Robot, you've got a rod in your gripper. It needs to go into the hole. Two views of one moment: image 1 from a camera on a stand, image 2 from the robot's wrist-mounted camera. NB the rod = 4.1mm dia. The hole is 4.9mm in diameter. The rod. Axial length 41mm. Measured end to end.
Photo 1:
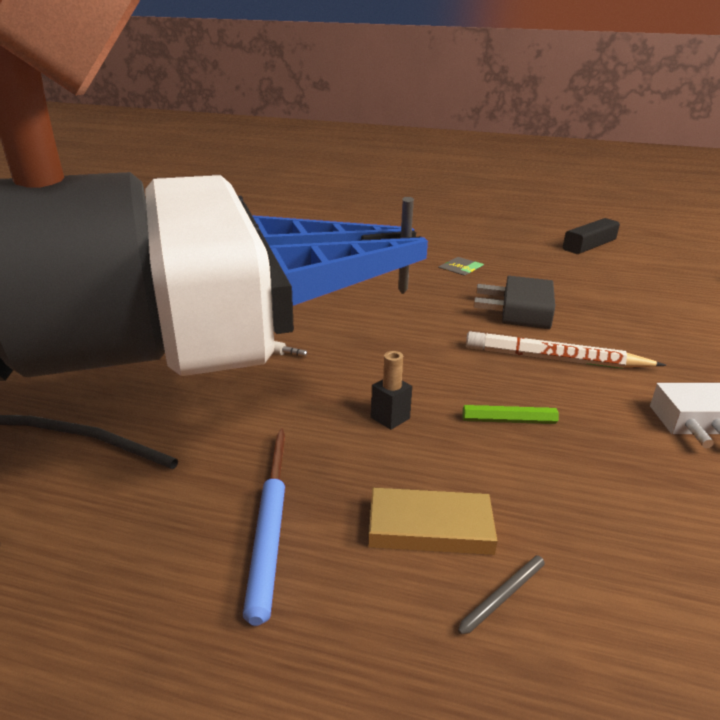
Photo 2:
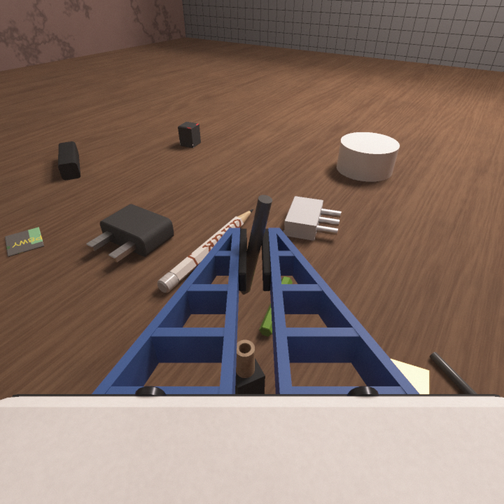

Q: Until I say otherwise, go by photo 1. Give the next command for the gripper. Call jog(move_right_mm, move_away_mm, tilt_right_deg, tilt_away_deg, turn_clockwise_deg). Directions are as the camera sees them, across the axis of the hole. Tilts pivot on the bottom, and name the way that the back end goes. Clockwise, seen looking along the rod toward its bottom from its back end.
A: jog(-2.3, -1.0, 0, 10, 0)
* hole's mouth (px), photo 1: [393, 355]
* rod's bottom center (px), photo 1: [402, 293]
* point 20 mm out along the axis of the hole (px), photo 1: [395, 313]
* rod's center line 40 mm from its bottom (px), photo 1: [407, 202]
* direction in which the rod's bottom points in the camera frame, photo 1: [-0.01, 0.76, 0.65]
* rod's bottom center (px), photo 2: [243, 293]
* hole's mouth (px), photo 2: [244, 348]
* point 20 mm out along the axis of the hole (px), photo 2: [244, 315]
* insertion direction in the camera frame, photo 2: [0.00, 0.78, 0.62]
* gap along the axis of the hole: 29.0 mm
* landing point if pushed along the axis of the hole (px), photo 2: [244, 343]
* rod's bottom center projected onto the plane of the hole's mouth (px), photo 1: [399, 354]
